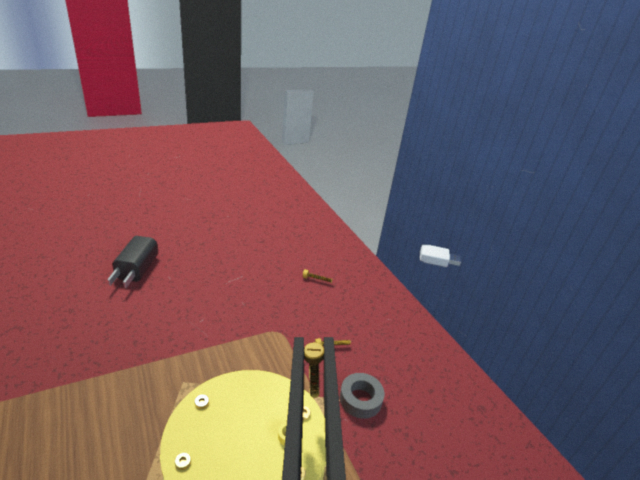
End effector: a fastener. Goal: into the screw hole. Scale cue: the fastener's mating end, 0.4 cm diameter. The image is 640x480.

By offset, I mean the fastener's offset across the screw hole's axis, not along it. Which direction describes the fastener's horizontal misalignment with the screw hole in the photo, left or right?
Right

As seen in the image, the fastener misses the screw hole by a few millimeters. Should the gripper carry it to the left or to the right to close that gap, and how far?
To the left, 8.4 mm

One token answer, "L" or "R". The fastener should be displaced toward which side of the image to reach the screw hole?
L

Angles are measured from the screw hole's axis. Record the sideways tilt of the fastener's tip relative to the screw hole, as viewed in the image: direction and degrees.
Right, 6.1°

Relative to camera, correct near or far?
Near

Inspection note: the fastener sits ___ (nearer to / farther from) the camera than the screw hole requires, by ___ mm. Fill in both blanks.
Farther from, 10.8 mm

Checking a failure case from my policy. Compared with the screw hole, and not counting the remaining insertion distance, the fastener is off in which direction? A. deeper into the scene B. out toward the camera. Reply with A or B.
A
